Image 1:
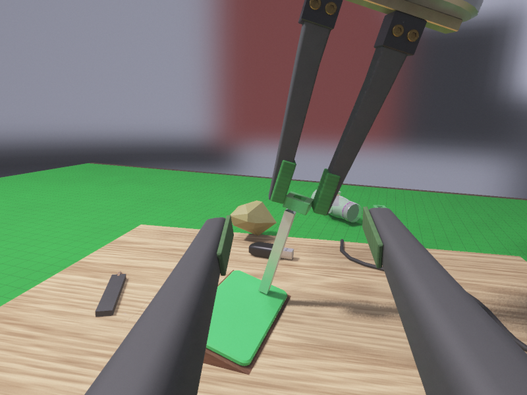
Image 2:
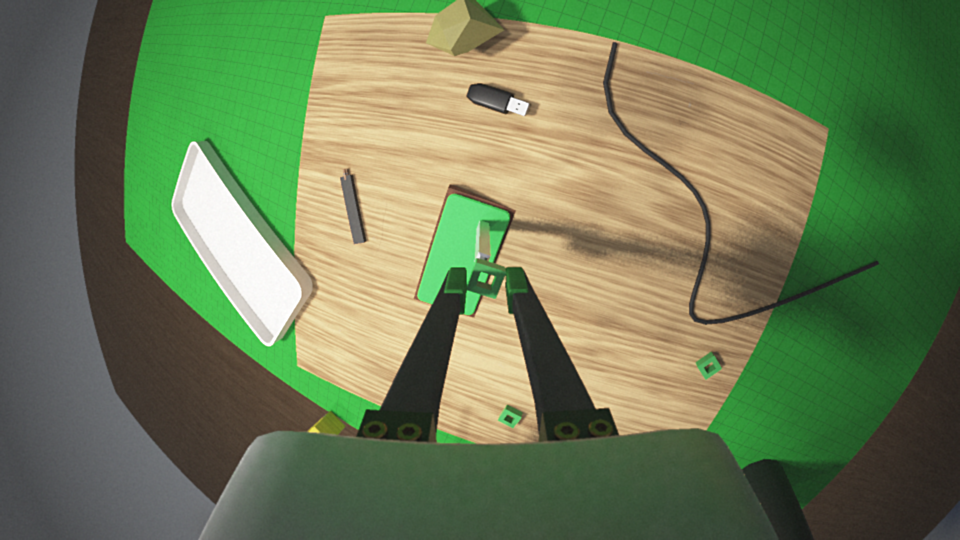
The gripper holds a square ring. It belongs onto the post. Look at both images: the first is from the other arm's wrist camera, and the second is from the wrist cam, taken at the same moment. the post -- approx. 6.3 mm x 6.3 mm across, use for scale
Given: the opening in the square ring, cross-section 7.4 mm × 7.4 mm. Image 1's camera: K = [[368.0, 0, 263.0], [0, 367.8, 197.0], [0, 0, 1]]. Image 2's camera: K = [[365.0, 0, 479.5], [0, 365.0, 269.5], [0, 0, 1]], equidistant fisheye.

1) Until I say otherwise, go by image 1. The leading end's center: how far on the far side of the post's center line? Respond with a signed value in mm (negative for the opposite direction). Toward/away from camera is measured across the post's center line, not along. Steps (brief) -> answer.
Image 1: leading end at (296, 208), post at (291, 209)
Image 2: leading end at (486, 275), post at (482, 260)
Let g be the gap along the axis, d the offset away from image 1's camera, and s the offset to the right in image 1
s ≈ 2.9 mm
In image 1 it looks 1.7 mm out along the axis: 0.95 g + 0.31 d = 1.7
In image 2 it looks 7.3 mm out along the axis: 0.37 g - 0.92 d + 0.17 s = 7.3
Solving: g = 3.7 mm, d = -5.9 mm
=> -5.9

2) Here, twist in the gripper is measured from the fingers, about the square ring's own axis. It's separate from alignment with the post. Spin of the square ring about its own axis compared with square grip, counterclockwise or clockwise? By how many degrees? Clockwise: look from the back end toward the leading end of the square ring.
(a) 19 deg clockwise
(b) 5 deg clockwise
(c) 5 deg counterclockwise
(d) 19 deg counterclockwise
a

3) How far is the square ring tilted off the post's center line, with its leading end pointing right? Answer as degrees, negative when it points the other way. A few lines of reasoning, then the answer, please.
Leading end at (296, 208)
10 mm back along its center line: (301, 192)
If it were straight, that would be at (301, 193)
The difference has a component of 0.4 px left
At about 1.69 px/mm, that's 0.4 / 1.69 = 0.2 mm
Its back end leans asin(0.2 / 10) = 1° that way, so its leading end points right
=> 1

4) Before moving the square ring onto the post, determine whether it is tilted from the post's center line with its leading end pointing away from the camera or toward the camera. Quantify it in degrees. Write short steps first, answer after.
If it were straight, the square ring would be seen about 72° from end-on
It's seen about 73° from end-on
Its back end leans 73 - 72 = 1° away from the camera, so its leading end points toward the camera
=> toward, 1 deg
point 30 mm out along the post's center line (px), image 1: (306, 164)
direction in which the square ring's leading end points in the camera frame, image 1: [-0.26, 0.92, 0.29]
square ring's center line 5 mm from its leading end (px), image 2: (486, 279)
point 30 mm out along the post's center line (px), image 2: (482, 287)
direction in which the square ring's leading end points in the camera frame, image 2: [0.03, -0.38, 0.93]
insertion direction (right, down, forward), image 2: [0.01, -0.39, 0.92]
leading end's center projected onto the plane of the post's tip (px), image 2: (486, 272)
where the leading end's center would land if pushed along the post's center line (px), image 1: (294, 213)
